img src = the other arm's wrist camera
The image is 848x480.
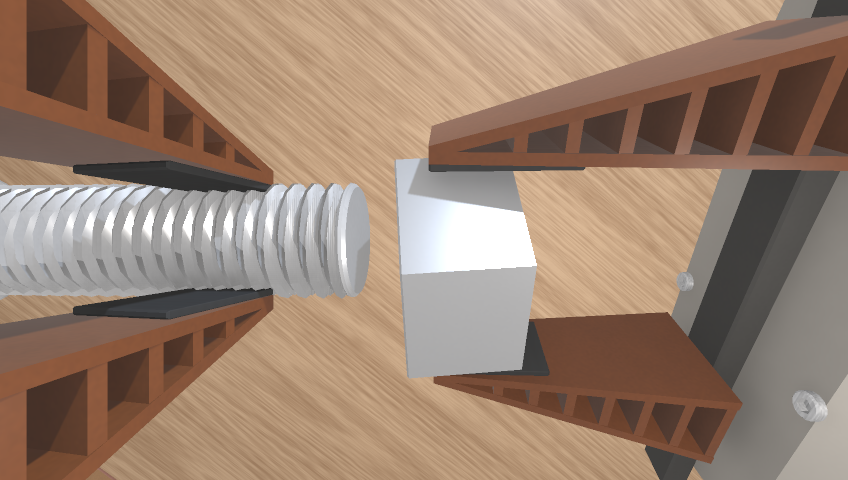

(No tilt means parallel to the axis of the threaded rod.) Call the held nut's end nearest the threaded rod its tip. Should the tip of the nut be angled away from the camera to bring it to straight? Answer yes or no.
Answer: yes
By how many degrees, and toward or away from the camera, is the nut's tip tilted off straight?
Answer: 6 degrees, toward the camera.
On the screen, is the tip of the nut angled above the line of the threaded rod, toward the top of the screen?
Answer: No
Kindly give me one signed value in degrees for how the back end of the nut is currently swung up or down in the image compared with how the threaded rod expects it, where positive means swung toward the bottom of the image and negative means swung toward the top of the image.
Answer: -4°
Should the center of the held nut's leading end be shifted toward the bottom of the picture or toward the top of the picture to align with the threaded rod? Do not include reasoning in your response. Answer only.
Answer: up
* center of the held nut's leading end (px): x=401, y=265
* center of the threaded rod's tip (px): x=359, y=240
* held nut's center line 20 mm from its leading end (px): x=497, y=259
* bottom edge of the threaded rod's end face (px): x=359, y=293
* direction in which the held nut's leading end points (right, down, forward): [-1.00, 0.06, -0.05]
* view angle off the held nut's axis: 89°
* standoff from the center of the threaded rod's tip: 8.6 mm
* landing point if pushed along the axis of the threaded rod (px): x=359, y=264
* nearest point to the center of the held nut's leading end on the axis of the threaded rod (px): x=401, y=240
